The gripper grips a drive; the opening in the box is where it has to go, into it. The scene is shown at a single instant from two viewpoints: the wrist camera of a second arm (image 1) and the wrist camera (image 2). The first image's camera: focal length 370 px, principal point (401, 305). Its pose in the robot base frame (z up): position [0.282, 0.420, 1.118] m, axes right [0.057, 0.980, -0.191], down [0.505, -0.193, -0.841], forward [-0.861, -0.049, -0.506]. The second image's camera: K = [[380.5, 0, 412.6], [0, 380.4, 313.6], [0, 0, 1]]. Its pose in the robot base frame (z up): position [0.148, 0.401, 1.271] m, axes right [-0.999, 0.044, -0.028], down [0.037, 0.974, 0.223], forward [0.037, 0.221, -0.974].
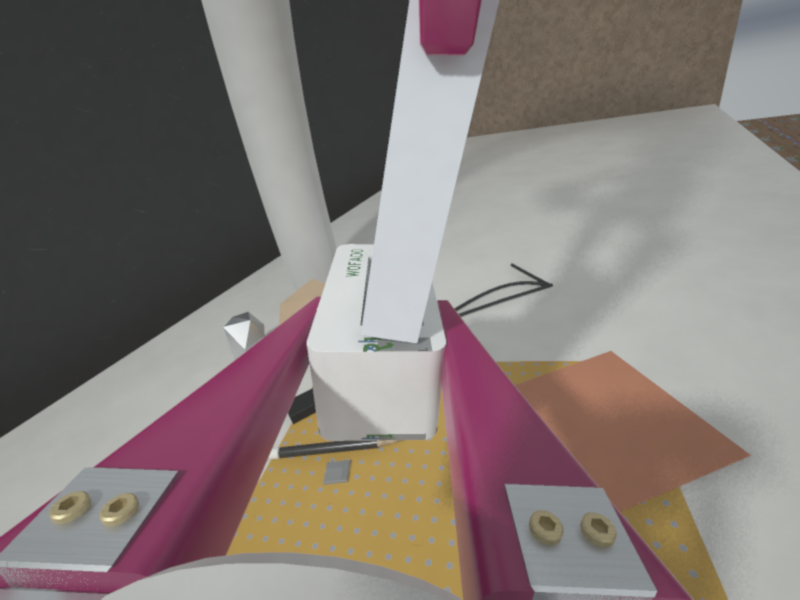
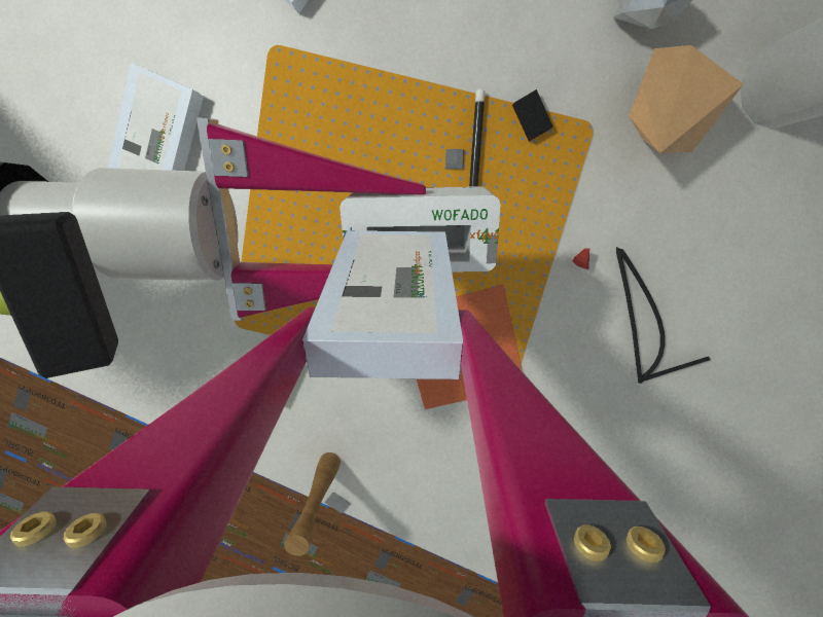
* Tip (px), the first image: (391, 297)
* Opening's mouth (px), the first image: (391, 285)
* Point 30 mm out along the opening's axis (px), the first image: (392, 210)
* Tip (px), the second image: (396, 245)
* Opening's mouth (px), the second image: (418, 244)
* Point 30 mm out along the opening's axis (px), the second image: (418, 260)
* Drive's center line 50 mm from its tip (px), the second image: (391, 290)
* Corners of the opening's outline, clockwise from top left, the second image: (366, 227), (471, 224), (469, 261), (369, 263)
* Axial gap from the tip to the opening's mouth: 1.7 mm
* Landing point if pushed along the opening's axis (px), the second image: (396, 244)
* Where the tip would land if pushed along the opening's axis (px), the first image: (391, 301)
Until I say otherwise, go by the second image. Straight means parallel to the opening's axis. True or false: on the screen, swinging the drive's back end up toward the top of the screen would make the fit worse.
False
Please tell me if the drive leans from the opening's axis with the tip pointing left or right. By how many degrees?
Left, 1°
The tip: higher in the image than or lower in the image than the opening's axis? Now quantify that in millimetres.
Lower, 0.2 mm
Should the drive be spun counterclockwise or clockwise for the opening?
Counterclockwise
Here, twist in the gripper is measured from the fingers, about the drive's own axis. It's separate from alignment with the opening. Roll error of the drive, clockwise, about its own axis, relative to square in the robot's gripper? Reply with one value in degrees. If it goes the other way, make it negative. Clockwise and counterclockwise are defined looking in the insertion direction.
0
